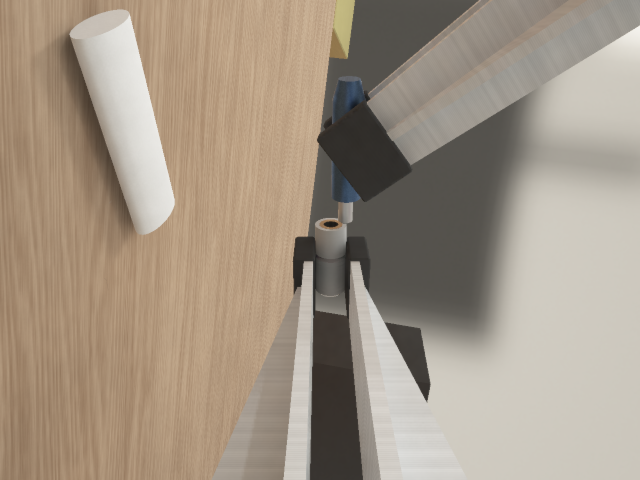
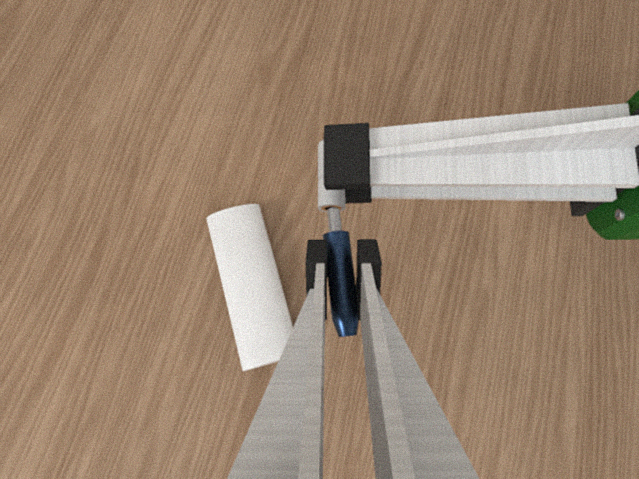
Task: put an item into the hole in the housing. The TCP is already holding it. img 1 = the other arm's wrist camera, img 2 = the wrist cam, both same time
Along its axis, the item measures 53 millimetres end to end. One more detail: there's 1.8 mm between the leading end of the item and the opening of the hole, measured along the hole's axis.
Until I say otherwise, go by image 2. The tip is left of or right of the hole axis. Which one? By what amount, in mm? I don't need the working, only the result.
1 mm right

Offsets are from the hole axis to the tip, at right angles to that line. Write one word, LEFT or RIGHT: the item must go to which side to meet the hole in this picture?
LEFT

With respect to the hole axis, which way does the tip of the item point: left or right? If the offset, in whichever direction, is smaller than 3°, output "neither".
left

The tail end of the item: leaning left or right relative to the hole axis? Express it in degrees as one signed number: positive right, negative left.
5.9

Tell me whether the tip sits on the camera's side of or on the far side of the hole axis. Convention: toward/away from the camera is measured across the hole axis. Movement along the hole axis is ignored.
camera's side
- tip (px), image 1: [345, 221]
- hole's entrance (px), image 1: [330, 224]
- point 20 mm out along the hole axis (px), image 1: [331, 174]
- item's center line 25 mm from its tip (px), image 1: [347, 160]
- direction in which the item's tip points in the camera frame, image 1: [0.00, 0.84, 0.54]
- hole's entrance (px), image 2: [331, 208]
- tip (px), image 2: [333, 208]
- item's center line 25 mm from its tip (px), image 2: [340, 266]
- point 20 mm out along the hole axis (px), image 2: [332, 253]
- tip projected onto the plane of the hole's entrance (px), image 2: [333, 204]
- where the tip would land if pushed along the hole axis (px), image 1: [345, 225]
